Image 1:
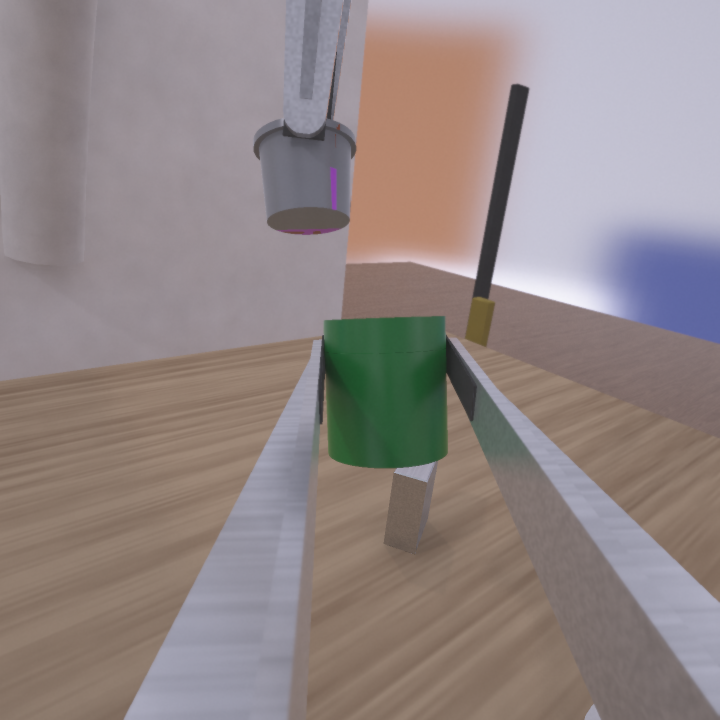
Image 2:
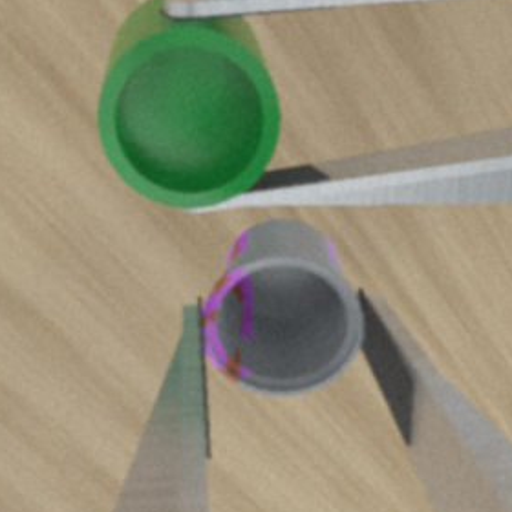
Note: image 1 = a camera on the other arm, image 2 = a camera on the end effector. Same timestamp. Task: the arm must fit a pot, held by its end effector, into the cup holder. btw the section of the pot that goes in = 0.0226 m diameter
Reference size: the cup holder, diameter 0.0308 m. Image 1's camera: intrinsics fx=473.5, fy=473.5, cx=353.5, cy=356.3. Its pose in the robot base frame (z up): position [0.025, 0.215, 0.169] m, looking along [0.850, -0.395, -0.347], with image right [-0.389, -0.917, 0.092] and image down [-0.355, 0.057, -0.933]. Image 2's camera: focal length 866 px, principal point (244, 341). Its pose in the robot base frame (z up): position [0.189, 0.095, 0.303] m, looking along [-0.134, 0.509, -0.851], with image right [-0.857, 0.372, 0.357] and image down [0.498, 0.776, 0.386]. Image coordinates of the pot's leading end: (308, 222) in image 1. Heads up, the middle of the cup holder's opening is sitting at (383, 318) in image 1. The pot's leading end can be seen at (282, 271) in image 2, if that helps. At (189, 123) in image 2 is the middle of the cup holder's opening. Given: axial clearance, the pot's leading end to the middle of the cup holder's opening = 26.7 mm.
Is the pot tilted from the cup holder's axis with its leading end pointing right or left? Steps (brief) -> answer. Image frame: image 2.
Leading end at (282, 271)
20 mm back along its center line: (281, 325)
If it were straight, that would be at (294, 323)
The difference has a component of 13.0 px left
At about 5.74 px/mm, that's 13.0 / 5.74 = 2.3 mm
Its back end leans asin(2.3 / 20) = 7° that way, so its leading end points right
Answer: right

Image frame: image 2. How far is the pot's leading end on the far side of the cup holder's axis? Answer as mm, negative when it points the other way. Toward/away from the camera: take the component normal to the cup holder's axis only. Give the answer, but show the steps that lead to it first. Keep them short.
Image 2: leading end at (282, 271), cup holder at (189, 123)
Image 1: leading end at (308, 222), cup holder at (383, 318)
Let g be the gap along the axis, d the offset away from image 2's camera, and s the offset to the right in image 2
s ≈ 13.3 mm
In image 2 it looks 28.8 mm out along the axis: 0.3 g + 0.95 d - 0.12 s = 28.8
In image 1 it looks 26.9 mm out along the axis: 1.0 g + 0.01 s = 26.9
Solving: g = 26.8 mm, d = 23.5 mm
Answer: 23.5

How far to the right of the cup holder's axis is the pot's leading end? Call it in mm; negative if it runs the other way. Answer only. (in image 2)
13.3
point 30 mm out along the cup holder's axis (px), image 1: (381, 221)
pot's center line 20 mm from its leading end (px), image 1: (305, 150)
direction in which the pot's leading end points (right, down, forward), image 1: [0.05, 1.00, -0.05]
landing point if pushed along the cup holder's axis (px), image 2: (268, 216)
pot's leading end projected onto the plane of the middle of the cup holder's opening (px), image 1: (312, 320)

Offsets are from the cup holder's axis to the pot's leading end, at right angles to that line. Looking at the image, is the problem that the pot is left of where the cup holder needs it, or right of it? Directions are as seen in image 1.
It's left of it.

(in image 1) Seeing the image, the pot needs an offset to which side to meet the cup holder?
The right
